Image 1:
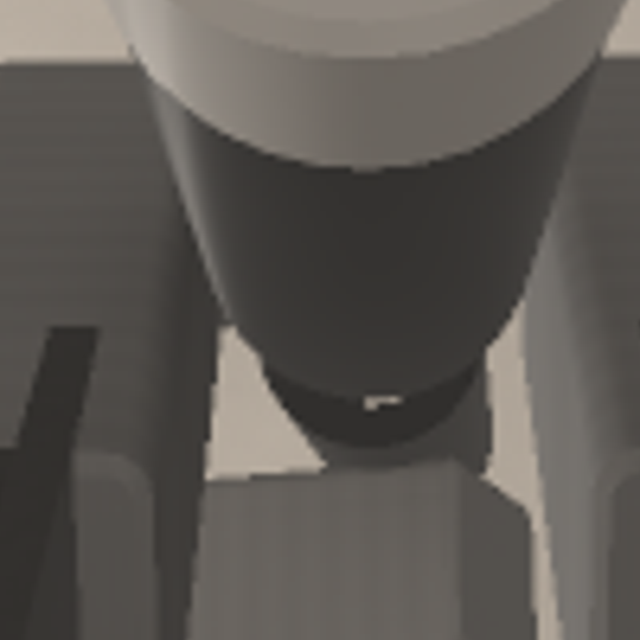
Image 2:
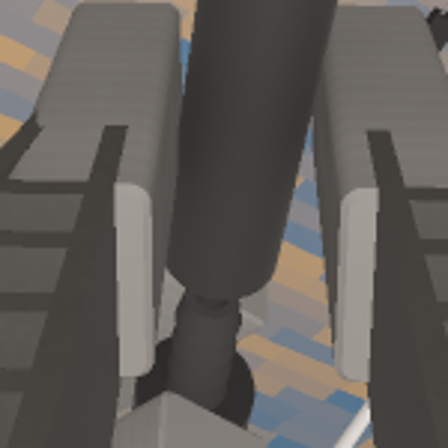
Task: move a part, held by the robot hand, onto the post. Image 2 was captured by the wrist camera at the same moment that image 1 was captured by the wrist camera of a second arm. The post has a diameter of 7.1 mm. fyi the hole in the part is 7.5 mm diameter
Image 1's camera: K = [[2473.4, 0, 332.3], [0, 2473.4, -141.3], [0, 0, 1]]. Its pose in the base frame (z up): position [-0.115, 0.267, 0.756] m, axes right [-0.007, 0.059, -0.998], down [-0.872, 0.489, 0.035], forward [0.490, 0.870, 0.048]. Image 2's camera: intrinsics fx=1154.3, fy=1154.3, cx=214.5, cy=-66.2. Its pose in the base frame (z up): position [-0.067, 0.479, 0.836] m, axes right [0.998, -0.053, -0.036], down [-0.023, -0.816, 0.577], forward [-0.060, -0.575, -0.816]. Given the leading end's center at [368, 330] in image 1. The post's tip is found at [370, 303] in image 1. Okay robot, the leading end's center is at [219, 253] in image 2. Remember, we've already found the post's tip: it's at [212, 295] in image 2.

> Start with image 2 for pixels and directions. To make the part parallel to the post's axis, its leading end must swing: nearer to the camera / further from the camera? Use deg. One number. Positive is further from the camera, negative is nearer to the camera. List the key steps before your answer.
Leading end at [219, 253]
30 mm back along its center line: [263, 19]
If it were straight, that would be at [260, 31]
The difference has a component of 13.2 px further from the camera
At about 7.94 px/mm, that's 13.2 / 7.94 = 1.7 mm
Its rear end leans asin(1.7 / 30) = 3° that way, so its leading end points nearer to the camera
Answer: 3
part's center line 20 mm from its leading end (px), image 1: [388, 381]
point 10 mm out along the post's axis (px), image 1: [370, 336]
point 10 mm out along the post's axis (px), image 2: [223, 234]
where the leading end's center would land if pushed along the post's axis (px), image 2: [211, 295]
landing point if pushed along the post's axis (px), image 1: [368, 306]
